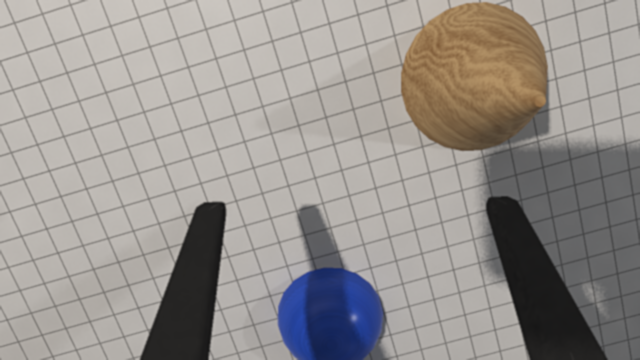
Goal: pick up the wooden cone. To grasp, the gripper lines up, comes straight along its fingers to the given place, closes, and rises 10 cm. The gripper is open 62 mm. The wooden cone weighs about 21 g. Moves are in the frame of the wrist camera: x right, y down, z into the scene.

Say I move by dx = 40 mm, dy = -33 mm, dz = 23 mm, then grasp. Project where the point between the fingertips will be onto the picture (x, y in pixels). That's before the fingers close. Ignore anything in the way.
(493, 83)

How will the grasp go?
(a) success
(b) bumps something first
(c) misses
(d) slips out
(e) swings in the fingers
a
